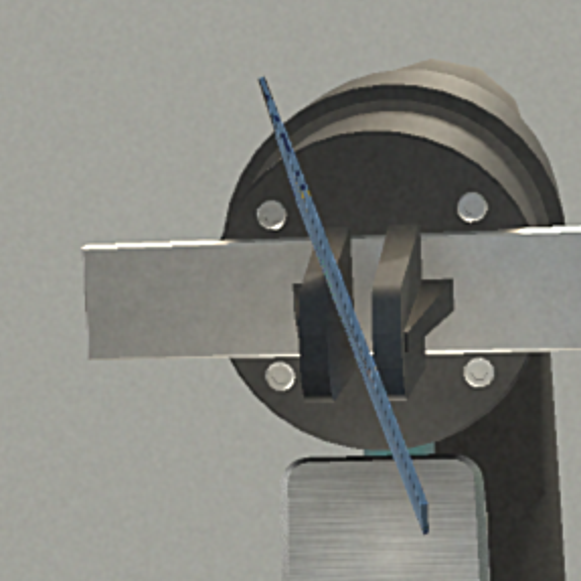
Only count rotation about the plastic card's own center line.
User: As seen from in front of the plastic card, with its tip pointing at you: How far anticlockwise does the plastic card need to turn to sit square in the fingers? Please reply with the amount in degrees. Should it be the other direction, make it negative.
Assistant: -19
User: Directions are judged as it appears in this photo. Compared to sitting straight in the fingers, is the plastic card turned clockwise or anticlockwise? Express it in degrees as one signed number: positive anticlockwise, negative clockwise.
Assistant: 19
